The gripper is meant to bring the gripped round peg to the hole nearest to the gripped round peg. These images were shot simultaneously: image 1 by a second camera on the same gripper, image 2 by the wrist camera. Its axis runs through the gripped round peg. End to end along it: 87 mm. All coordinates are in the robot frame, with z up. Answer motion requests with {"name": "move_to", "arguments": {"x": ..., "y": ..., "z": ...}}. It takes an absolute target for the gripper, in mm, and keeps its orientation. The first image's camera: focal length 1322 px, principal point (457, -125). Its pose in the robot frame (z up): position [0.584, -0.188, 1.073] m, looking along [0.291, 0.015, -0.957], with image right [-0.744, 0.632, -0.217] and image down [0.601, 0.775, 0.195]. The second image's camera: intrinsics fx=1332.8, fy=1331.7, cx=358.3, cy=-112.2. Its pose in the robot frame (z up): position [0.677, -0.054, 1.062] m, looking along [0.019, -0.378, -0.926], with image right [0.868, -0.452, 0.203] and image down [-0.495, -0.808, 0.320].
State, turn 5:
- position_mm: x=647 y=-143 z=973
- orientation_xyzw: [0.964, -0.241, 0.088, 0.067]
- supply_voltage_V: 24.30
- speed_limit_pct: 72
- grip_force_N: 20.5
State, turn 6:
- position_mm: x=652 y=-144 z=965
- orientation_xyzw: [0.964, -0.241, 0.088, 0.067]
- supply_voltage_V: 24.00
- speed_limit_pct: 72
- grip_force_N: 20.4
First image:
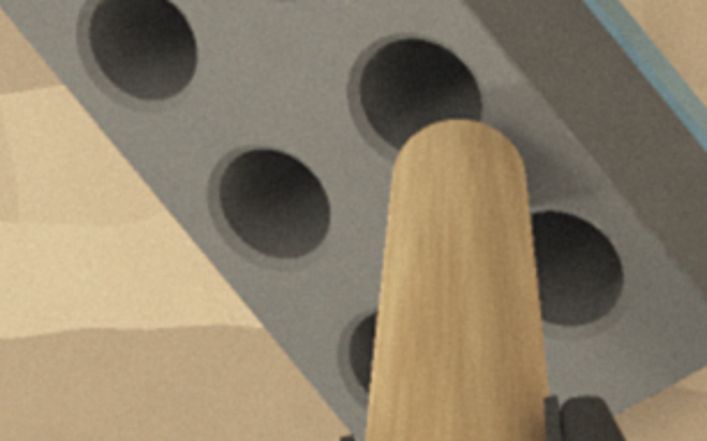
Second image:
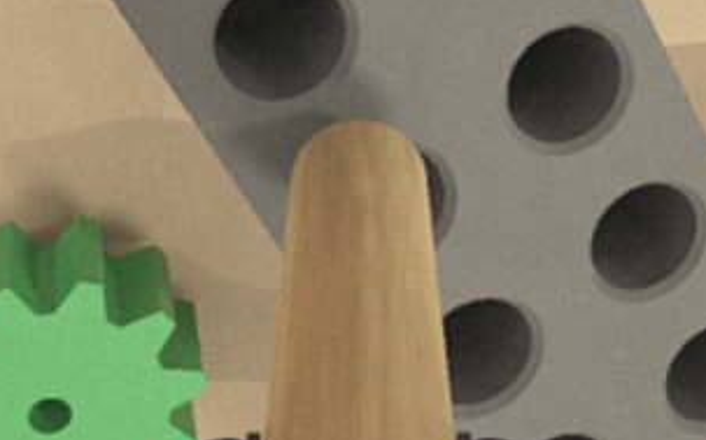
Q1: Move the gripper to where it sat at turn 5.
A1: {"name": "move_to", "arguments": {"x": 647, "y": -143, "z": 973}}

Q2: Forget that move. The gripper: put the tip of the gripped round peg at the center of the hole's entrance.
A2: {"name": "move_to", "arguments": {"x": 653, "y": -155, "z": 959}}

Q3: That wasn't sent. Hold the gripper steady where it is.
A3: {"name": "move_to", "arguments": {"x": 652, "y": -144, "z": 965}}
